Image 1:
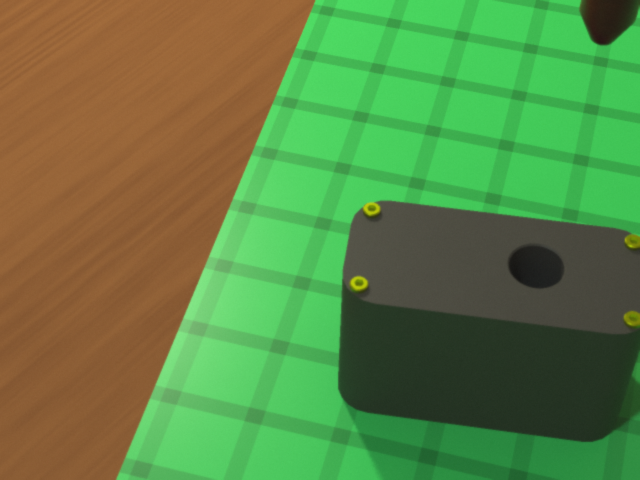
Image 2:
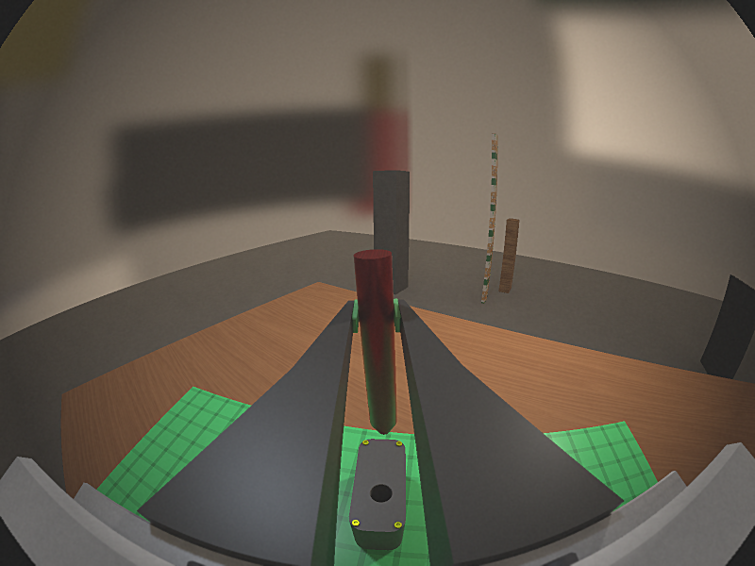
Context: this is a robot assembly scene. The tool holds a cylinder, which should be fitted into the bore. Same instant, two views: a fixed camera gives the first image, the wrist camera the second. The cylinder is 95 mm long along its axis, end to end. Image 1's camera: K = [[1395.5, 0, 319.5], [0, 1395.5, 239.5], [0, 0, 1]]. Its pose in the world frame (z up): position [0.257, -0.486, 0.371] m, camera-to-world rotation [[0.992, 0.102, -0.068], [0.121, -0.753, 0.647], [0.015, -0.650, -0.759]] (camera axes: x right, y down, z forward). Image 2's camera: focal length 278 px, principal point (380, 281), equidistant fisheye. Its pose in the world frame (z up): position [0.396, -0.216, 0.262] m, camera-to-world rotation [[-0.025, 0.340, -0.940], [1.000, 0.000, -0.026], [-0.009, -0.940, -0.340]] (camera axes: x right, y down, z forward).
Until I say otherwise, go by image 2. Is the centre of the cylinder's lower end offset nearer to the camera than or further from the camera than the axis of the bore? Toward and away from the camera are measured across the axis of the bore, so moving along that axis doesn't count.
Nearer

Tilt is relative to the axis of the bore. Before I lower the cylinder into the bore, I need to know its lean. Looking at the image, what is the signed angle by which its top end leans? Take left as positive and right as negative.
2°

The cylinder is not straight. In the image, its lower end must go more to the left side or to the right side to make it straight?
left

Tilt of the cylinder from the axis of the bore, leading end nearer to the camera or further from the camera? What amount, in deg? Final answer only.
0 degrees
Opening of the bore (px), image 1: (536, 265)
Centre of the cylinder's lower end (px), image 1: (602, 36)
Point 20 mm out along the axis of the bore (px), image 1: (546, 220)
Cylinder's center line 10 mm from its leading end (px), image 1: (609, 6)
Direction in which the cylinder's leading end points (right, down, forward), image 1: [-0.02, 0.62, 0.79]
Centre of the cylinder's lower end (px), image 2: (384, 430)
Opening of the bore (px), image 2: (381, 493)
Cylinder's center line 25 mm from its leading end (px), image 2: (381, 397)
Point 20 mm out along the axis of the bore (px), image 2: (380, 481)
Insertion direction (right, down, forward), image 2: [0.01, 0.94, 0.34]
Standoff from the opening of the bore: 86.7 mm
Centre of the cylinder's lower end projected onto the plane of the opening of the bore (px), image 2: (384, 498)
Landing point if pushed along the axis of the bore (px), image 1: (552, 261)
